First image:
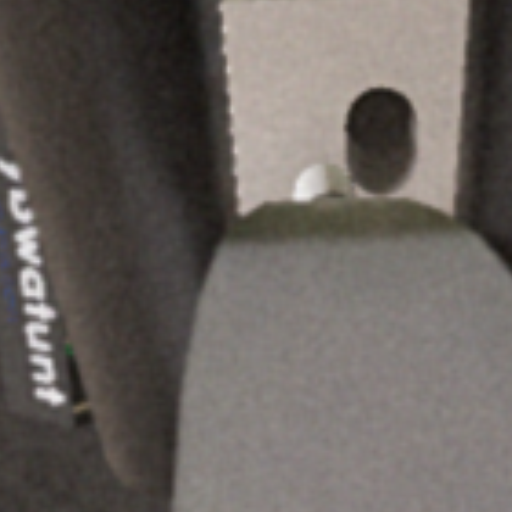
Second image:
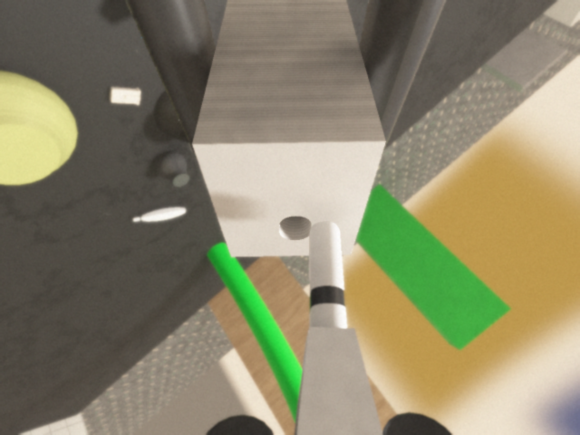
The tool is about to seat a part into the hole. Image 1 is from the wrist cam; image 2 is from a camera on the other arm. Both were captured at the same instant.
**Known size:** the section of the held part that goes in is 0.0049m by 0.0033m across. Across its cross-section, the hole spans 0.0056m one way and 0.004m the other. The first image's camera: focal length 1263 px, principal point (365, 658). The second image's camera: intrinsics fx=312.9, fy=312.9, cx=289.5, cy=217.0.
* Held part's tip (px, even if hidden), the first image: (326, 209)
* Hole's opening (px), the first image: (381, 142)
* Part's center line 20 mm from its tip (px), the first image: (340, 323)
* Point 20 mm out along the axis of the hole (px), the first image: (396, 244)
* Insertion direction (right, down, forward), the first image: [-0.02, -0.55, 0.84]
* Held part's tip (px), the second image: (323, 231)
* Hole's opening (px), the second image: (295, 228)
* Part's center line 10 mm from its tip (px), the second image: (327, 320)
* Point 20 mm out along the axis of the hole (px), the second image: (300, 418)
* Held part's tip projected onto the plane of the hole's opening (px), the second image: (322, 215)
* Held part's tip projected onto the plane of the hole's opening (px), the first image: (326, 198)

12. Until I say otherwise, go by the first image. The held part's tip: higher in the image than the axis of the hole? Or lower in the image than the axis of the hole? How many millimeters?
2.9 mm lower

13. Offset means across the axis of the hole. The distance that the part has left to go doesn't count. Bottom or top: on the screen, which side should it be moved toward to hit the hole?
top

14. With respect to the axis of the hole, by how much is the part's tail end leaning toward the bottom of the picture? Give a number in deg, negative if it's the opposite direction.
-1

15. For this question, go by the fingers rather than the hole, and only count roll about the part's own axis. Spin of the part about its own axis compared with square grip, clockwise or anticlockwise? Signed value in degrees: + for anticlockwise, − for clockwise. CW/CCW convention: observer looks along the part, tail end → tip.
0
